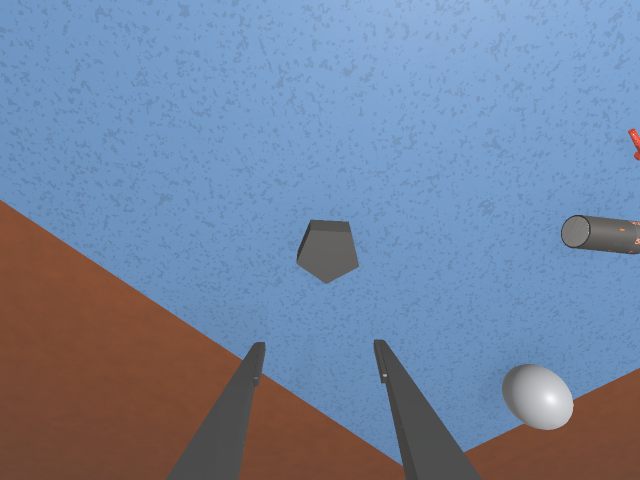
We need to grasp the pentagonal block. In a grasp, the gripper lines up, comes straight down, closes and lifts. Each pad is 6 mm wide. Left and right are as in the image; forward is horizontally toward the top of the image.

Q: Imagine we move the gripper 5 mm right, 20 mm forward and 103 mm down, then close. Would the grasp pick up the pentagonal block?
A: Yes.

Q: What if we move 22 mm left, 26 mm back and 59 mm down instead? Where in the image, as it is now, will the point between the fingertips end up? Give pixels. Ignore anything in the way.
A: (287, 309)

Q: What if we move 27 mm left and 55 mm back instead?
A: (274, 414)

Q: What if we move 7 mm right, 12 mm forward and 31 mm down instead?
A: (331, 287)

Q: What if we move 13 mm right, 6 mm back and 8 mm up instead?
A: (345, 364)
